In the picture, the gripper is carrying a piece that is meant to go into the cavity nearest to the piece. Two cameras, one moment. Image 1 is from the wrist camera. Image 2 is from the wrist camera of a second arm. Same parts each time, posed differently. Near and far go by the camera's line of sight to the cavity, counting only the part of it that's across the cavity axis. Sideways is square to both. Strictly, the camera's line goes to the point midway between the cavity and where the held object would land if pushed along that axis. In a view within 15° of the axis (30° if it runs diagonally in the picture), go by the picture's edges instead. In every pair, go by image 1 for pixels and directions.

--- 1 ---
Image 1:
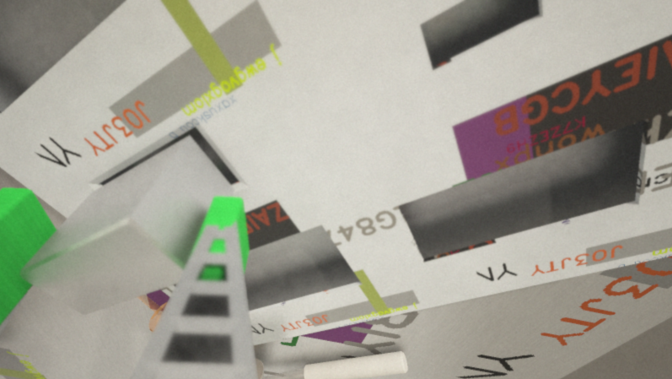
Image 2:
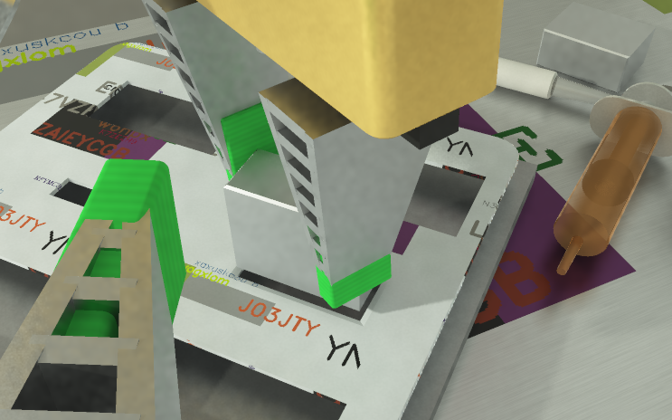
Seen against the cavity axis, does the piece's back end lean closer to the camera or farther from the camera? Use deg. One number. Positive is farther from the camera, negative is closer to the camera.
0

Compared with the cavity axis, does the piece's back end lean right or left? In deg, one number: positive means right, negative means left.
0

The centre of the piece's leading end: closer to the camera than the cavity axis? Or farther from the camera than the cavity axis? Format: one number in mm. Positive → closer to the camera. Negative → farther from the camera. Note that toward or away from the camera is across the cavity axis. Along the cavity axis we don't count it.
0

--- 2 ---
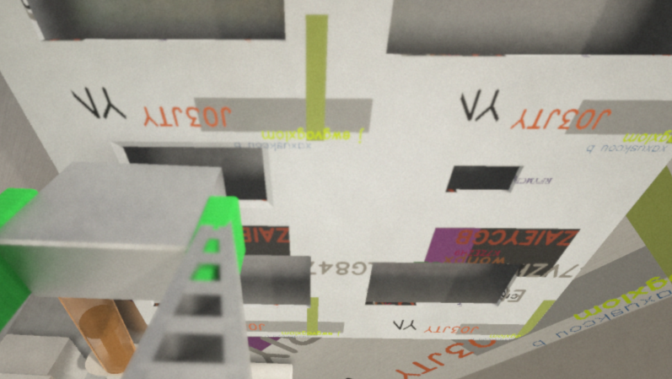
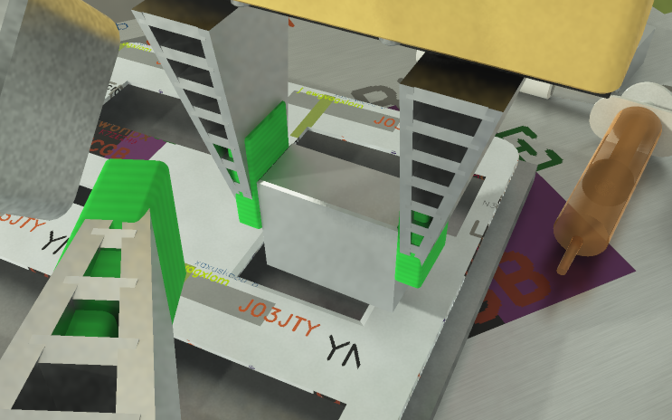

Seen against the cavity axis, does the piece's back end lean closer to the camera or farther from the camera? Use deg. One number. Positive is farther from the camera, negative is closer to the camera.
0

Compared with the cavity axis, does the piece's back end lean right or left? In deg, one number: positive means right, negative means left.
0

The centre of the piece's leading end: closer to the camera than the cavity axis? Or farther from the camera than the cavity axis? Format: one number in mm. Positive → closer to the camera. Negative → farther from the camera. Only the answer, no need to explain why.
-7

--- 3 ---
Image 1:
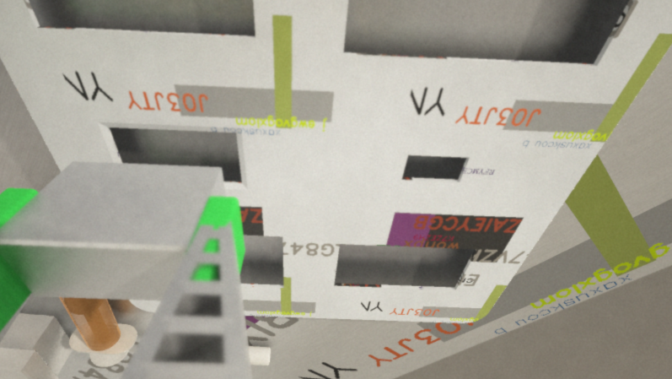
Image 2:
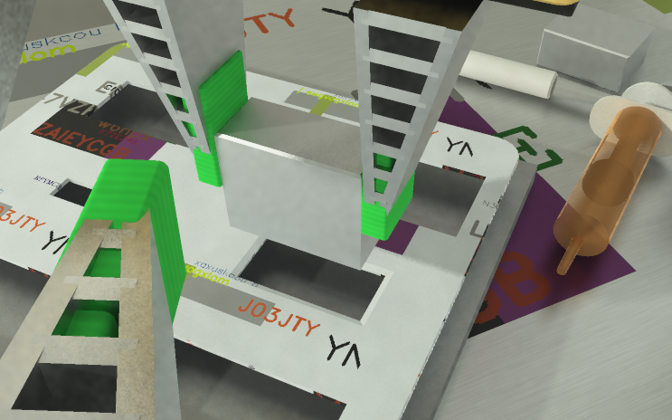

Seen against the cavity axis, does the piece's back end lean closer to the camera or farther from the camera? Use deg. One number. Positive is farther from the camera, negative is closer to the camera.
0

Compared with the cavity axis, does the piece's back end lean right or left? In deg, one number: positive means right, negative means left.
0

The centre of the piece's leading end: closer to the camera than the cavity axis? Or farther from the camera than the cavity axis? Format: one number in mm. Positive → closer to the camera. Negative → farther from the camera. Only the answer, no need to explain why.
0

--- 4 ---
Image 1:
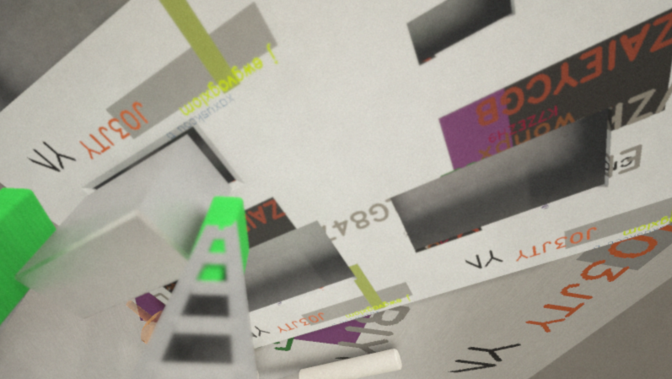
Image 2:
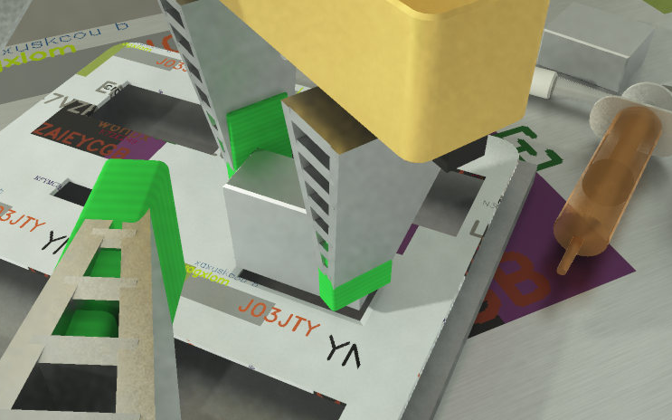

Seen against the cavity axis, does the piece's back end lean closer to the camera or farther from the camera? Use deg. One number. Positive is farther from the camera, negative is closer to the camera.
0

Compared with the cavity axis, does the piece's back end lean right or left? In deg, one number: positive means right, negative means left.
0

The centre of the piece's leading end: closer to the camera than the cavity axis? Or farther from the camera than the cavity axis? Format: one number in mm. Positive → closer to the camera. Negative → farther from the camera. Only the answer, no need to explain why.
0
